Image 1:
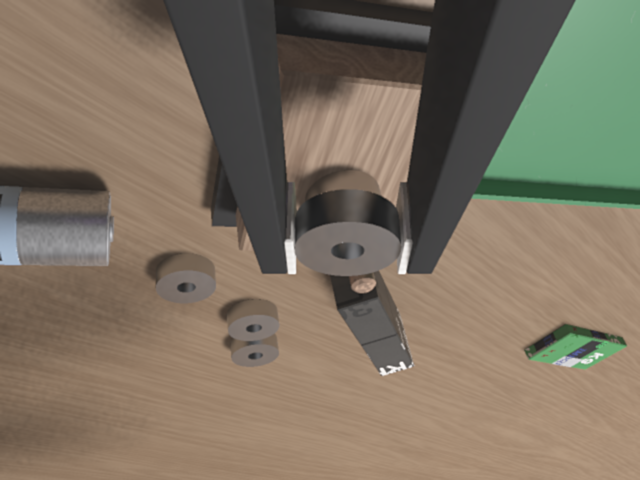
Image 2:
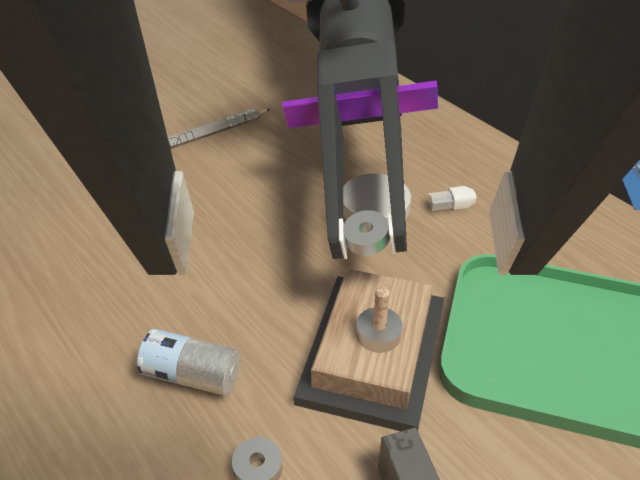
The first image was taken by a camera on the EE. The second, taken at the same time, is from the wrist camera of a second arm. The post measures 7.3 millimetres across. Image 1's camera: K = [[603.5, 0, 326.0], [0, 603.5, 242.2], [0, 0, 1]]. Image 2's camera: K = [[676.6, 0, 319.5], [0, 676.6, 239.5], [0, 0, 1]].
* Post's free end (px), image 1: (364, 287)
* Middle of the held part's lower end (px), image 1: (346, 218)
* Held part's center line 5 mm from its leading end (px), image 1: (347, 236)
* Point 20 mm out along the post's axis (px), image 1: (379, 349)
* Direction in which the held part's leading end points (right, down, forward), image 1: [0.00, -0.86, 0.51]
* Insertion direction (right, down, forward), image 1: [-0.16, -0.79, 0.59]
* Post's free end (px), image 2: (382, 290)
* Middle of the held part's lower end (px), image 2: (367, 238)
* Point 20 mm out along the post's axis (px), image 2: (384, 263)
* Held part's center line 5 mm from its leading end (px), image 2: (366, 232)
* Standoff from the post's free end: 2.5 mm
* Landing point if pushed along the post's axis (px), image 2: (367, 241)
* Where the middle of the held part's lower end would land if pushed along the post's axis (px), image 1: (345, 210)

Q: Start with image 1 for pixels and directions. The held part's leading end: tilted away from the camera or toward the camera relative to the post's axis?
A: Toward

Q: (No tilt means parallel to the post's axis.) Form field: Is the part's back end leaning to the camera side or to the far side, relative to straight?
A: The back end leans 4° to the far side.

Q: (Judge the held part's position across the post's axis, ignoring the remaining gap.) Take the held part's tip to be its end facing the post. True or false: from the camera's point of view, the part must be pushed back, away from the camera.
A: True

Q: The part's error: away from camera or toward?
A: Toward the camera.

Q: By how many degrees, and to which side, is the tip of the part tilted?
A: 10° to the right

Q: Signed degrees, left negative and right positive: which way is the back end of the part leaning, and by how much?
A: -10°
